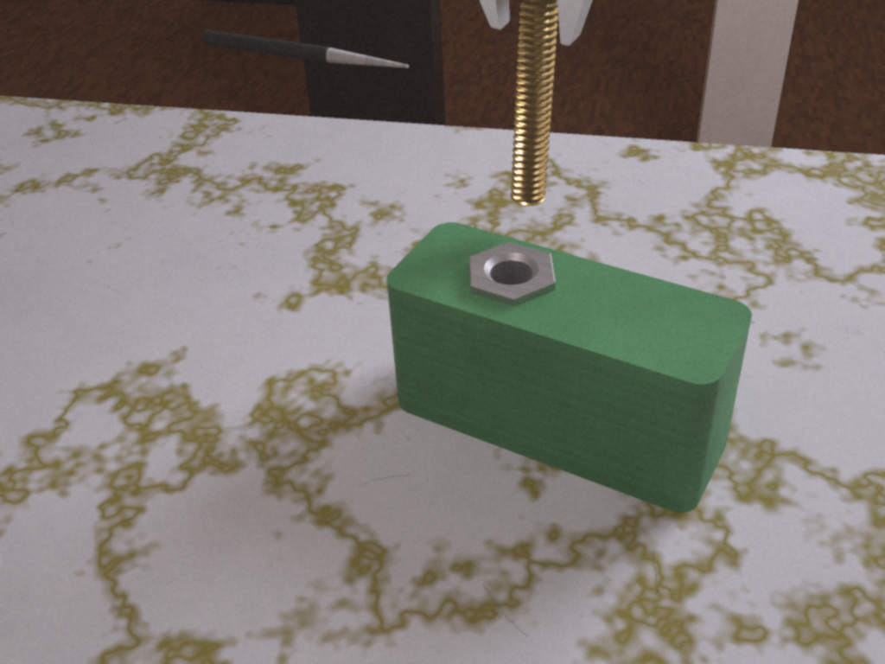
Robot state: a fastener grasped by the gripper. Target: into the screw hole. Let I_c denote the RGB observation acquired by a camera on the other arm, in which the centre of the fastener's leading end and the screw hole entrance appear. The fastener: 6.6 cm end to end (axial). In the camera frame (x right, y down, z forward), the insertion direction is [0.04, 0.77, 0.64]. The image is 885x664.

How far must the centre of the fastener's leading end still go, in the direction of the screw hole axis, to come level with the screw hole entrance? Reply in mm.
7.0 mm

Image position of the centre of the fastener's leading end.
[527, 198]

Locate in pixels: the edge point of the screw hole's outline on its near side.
[511, 281]

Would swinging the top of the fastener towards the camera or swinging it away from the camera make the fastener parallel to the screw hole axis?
Towards

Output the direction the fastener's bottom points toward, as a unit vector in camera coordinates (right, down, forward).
[-0.01, 0.81, 0.58]

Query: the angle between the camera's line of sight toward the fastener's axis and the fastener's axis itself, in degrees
62°

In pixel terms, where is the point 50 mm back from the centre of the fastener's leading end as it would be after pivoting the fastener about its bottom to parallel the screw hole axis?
[530, 26]

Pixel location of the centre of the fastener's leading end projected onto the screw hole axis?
[511, 246]

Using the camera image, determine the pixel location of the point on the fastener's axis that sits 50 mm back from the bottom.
[538, 21]

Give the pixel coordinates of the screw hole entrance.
[511, 268]

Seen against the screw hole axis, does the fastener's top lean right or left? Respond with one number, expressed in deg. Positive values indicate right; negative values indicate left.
+2

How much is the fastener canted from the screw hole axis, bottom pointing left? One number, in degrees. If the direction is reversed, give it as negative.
+2

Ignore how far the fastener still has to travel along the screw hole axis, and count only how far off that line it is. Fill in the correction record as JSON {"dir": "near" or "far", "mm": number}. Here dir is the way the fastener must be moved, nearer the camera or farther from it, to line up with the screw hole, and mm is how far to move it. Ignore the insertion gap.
{"dir": "near", "mm": 23.5}

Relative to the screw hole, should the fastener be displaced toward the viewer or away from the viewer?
Toward the viewer
